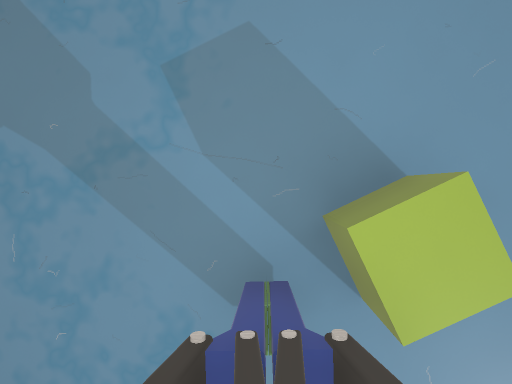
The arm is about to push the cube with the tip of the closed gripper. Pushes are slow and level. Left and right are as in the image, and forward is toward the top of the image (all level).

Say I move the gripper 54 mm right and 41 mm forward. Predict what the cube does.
It slides, and turns clockwise by about 25° (seen from above).

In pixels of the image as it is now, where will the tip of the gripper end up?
[377, 220]

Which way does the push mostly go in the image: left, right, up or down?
right

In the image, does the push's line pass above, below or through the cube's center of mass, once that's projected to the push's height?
Above it
